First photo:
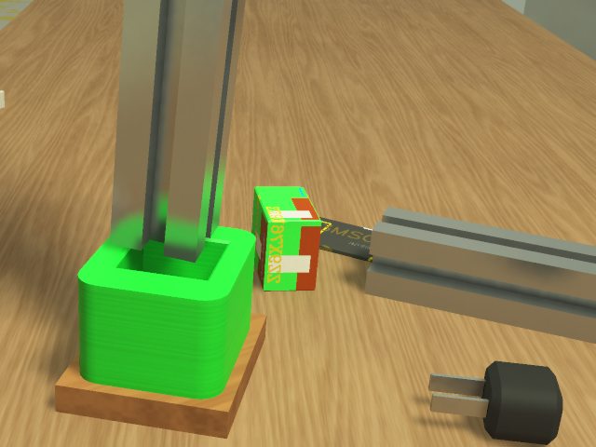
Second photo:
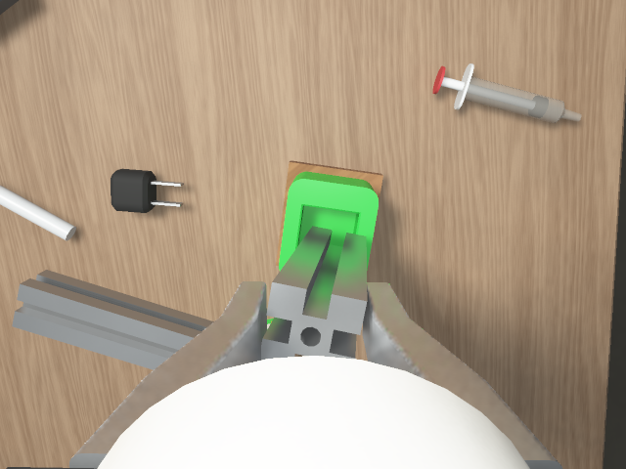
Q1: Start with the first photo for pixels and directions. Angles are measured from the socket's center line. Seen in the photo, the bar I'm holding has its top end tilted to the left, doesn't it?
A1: No
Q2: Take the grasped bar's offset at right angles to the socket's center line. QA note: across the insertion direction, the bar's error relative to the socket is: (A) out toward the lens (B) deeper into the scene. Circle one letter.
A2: B
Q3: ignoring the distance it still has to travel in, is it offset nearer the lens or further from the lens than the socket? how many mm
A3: further from the lens, 11.3 mm
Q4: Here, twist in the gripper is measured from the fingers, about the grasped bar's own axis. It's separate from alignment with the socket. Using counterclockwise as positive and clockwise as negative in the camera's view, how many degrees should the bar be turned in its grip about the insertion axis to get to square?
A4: +10°
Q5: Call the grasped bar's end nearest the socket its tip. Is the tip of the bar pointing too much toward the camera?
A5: No
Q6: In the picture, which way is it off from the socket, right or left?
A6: left
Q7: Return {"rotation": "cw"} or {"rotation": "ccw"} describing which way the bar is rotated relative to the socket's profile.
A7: {"rotation": "cw"}
